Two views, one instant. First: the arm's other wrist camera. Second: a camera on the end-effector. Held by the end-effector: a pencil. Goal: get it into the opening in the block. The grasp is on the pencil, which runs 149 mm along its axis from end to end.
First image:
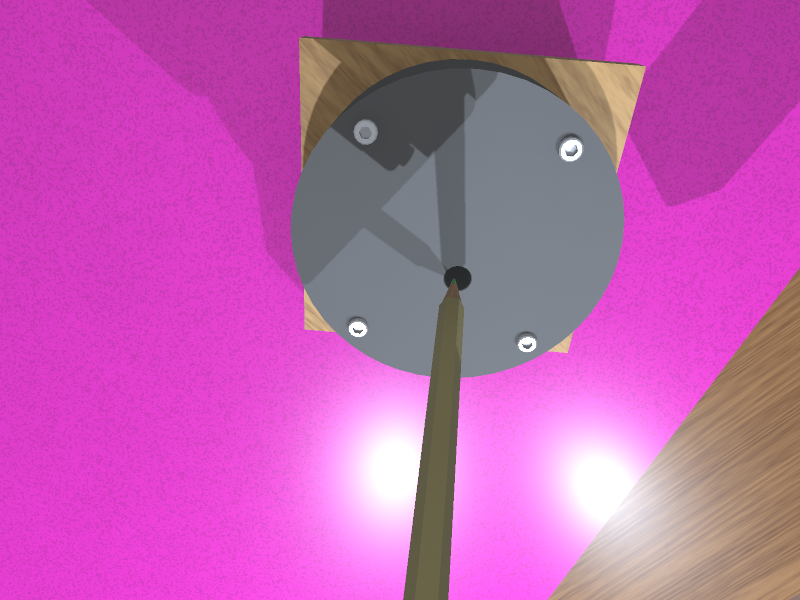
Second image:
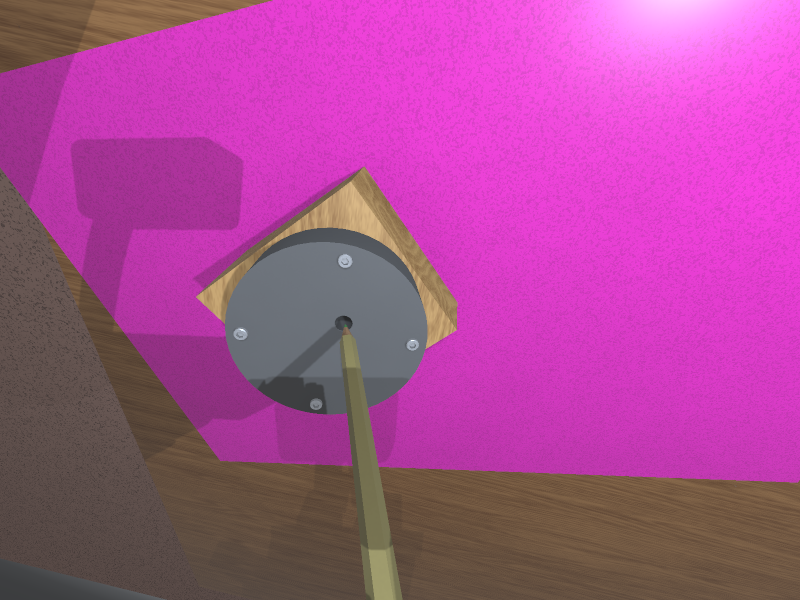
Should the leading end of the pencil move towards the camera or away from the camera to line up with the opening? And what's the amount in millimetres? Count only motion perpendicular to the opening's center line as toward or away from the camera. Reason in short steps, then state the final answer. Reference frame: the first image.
The first image: leading end at (454, 279), opening at (457, 278)
The second image: leading end at (345, 325), opening at (343, 323)
Let g be the gap along the axis, d the offset away from the first image's camera, and s the offset to the right in the first image
s ≈ -1.1 mm
In the first image it looks 0.1 mm out along the axis: 0.45 g + 0.89 d + 0.01 s = 0.1
In the second image it looks 0.6 mm out along the axis: 0.49 g - 0.71 d - 0.5 s = 0.6
Solving: g = 0.2 mm, d = 0.0 mm
Answer: 0.0 mm

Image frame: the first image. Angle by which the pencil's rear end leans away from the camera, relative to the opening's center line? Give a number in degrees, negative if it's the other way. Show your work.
If it were straight, the pencil would be seen about 27° from end-on
It's seen about 32° from end-on
Its rear end leans 32 - 27 = 5° away from the camera, so its leading end points towards the camera
Answer: 5

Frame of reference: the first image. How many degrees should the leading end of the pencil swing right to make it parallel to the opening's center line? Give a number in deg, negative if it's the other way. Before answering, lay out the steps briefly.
Leading end at (454, 279)
50 mm back along its center line: (444, 386)
If it were straight, that would be at (461, 372)
The difference has a component of 17.7 px left
At about 4.09 px/mm, that's 17.7 / 4.09 = 4.3 mm
Its rear end leans asin(4.3 / 50) = 5° that way, so its leading end points right
Answer: -5

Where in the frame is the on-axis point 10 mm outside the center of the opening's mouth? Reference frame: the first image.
(458, 293)

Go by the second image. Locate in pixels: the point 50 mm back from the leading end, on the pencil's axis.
(354, 387)

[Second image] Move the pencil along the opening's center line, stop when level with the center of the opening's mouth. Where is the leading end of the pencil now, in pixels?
(345, 324)

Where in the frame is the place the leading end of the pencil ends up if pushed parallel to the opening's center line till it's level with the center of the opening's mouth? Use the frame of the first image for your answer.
(454, 279)

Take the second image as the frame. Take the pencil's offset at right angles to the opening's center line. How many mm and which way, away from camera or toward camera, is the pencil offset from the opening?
0.6 mm away from the camera.

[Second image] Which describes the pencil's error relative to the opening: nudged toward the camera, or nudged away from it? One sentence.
It's nudged away from the camera.
